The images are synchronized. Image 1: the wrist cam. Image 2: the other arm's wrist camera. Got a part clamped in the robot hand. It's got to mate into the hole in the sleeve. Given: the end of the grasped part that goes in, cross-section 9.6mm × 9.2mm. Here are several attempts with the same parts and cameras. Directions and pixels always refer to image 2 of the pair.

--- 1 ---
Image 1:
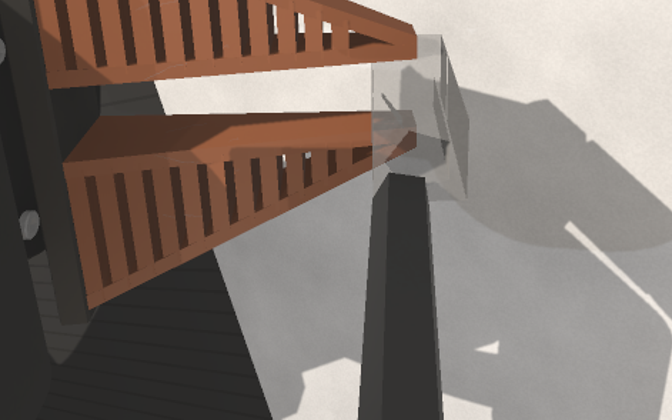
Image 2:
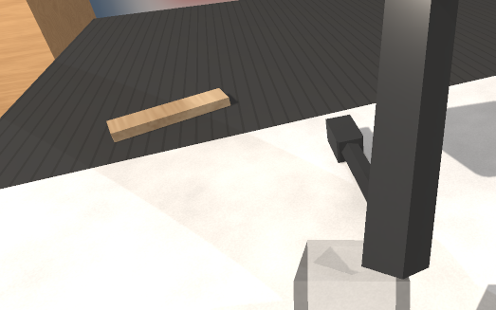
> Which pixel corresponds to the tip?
[392, 261]

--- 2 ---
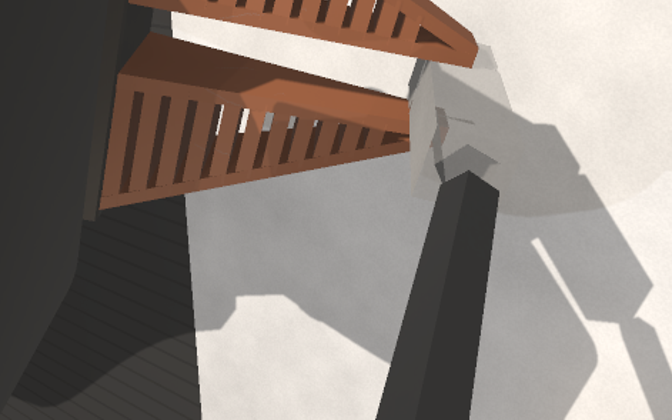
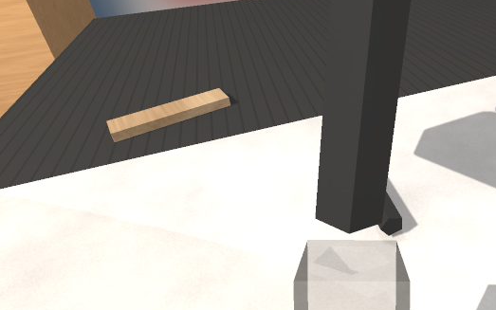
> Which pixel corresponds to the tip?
[348, 215]

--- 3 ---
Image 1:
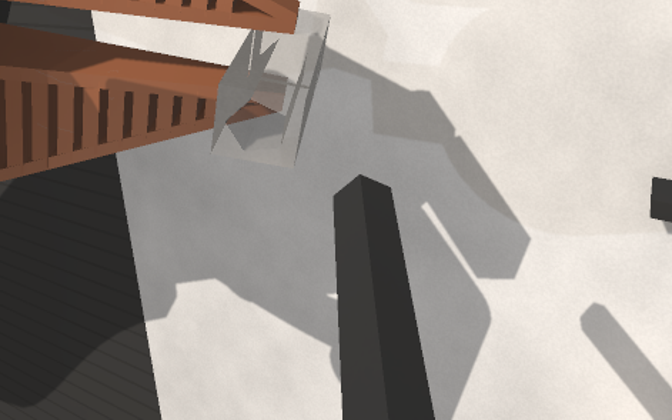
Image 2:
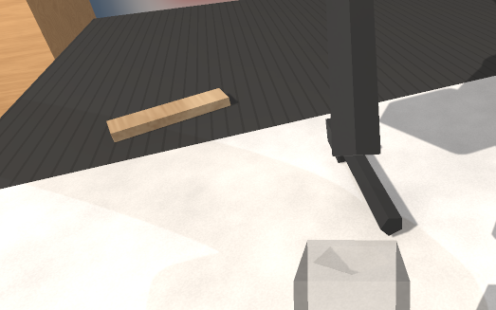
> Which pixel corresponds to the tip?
[356, 155]
